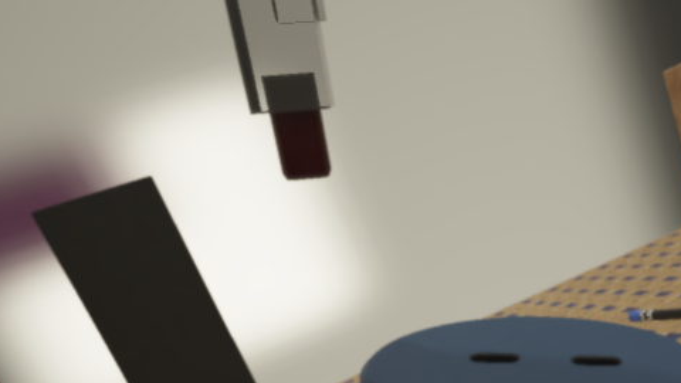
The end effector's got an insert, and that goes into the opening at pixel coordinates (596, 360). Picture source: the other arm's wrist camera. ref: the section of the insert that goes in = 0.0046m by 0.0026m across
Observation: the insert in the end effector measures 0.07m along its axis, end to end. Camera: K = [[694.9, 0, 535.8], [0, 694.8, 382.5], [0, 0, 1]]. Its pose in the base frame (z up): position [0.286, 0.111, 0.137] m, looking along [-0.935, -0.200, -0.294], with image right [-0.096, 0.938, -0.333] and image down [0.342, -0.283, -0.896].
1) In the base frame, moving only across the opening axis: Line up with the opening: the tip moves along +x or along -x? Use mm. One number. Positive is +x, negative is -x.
-2

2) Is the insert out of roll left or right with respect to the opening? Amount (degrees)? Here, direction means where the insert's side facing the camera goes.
15° right

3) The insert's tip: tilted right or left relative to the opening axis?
Right

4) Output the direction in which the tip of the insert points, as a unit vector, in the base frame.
[-0.09, -0.28, -0.96]

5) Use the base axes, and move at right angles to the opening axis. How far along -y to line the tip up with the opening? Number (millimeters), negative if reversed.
-26

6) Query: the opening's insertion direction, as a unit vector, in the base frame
[0.00, -0.34, -0.94]

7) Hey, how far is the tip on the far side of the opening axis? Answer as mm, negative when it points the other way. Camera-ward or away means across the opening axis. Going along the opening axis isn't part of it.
4

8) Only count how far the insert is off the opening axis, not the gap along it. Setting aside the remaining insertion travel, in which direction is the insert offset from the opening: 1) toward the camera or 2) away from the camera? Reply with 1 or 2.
2

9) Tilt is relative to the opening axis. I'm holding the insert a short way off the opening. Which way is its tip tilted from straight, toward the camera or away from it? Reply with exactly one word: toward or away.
away

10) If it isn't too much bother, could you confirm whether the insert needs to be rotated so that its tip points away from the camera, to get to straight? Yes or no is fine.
No

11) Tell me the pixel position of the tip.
[308, 178]

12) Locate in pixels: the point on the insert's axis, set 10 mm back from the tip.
[285, 62]

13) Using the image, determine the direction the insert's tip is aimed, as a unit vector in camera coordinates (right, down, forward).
[0.07, 0.91, 0.42]

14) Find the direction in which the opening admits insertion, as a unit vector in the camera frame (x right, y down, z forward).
[-0.01, 0.94, 0.34]

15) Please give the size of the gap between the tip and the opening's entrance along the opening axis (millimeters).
18

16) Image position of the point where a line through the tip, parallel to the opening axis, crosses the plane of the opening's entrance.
[326, 355]

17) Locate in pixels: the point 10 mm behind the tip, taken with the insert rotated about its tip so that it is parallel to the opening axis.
[296, 62]
